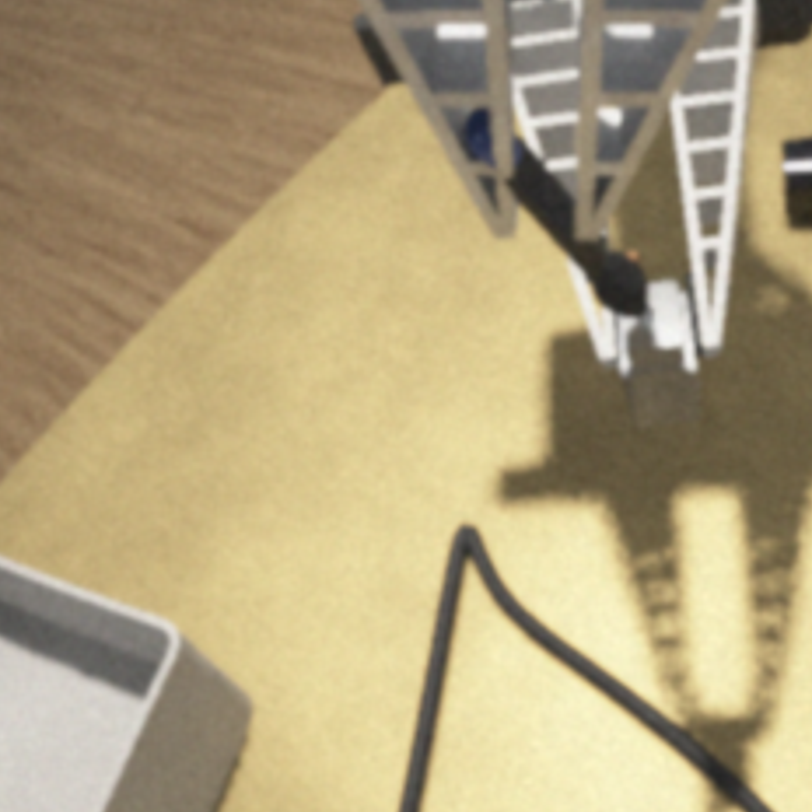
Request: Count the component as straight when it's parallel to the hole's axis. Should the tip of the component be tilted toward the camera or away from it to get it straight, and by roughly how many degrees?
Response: Toward the camera, 2°

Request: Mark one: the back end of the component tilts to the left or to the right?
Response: left

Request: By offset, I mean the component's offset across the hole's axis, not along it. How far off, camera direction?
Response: 1.7 mm too close to the camera.

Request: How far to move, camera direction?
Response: 1.7 mm away from the camera.
